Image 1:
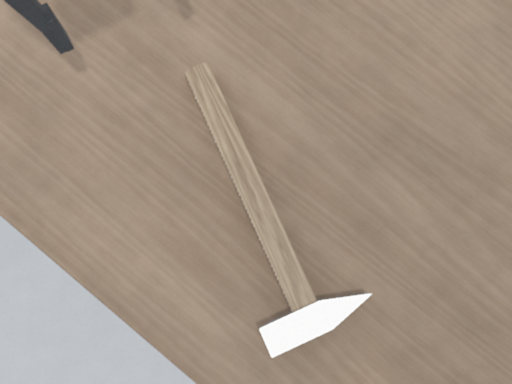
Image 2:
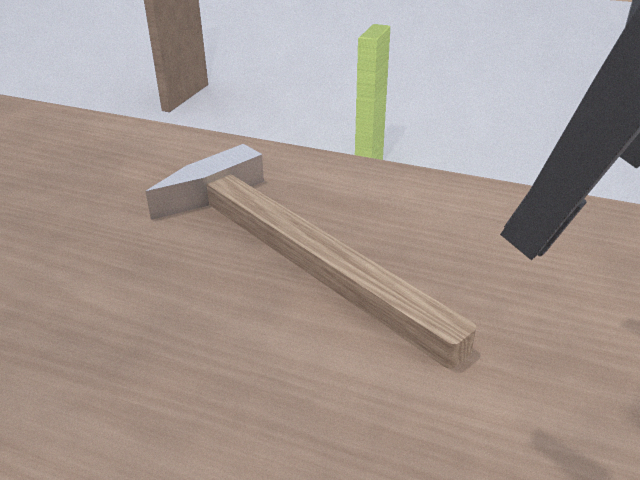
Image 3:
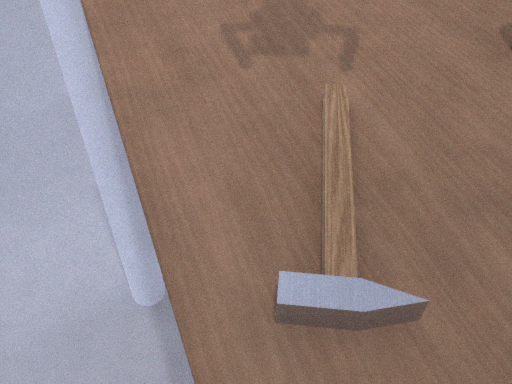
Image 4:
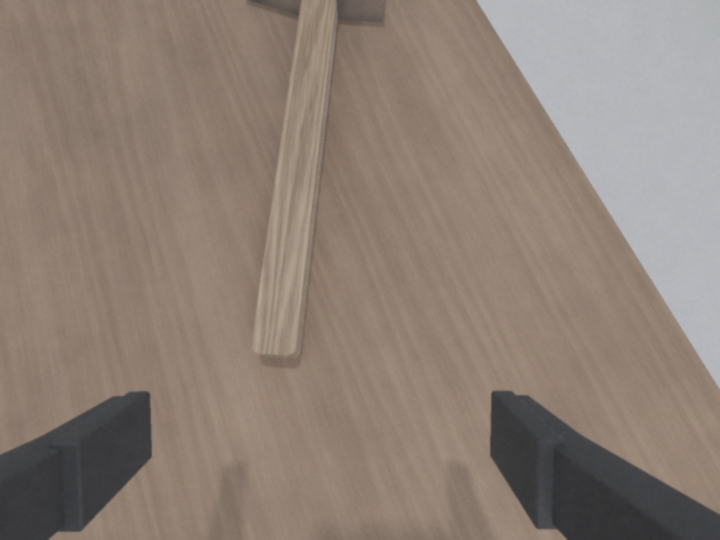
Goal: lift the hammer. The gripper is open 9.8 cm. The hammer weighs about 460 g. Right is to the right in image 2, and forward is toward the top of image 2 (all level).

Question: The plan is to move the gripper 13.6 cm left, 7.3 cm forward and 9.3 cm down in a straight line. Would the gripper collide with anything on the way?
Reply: No.
